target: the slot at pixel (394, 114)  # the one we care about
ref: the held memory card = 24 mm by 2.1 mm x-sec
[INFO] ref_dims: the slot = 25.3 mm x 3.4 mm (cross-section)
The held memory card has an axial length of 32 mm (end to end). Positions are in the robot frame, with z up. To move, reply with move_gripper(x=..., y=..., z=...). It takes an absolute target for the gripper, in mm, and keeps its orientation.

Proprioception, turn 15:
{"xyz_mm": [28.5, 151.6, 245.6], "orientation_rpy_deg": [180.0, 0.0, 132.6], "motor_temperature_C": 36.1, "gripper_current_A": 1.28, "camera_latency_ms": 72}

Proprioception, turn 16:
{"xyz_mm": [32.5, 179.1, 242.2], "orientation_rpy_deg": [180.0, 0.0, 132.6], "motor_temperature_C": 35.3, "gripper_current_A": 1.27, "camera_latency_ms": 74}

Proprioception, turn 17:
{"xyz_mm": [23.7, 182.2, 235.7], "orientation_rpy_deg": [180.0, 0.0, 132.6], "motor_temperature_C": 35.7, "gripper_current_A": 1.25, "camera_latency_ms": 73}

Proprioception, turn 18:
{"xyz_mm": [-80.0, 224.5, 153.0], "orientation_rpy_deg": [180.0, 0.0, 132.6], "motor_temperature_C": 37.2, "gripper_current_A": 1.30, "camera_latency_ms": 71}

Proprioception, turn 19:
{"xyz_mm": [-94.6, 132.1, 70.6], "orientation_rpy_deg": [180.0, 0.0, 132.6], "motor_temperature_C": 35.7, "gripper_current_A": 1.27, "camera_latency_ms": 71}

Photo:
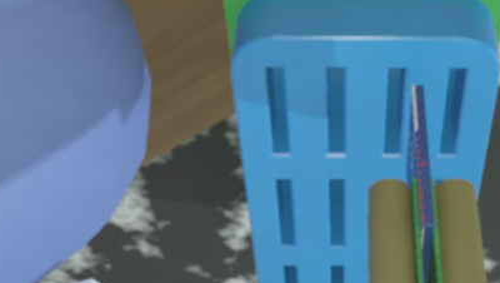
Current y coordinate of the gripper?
132.1
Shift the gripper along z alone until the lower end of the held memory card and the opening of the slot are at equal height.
move_gripper(x=-94.6, y=132.1, z=61.5)
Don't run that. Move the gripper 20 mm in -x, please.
move_gripper(x=-114.6, y=132.1, z=70.6)
